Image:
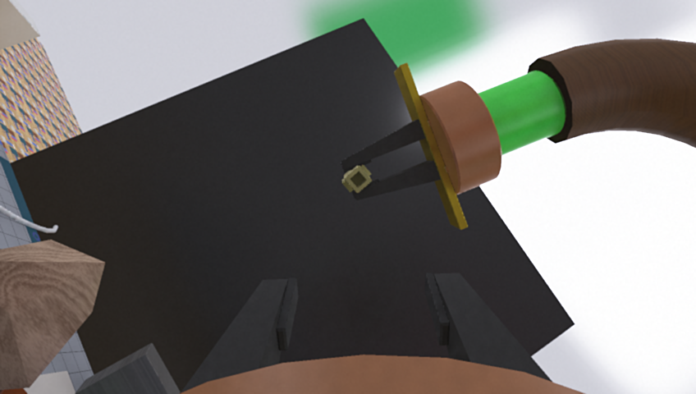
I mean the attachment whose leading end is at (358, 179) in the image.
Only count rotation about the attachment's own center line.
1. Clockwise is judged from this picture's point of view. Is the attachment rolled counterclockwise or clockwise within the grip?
counterclockwise

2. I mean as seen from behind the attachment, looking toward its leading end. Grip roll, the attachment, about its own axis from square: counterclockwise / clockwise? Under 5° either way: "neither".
clockwise

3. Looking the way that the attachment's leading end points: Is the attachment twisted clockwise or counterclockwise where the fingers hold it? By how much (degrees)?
clockwise, 19°
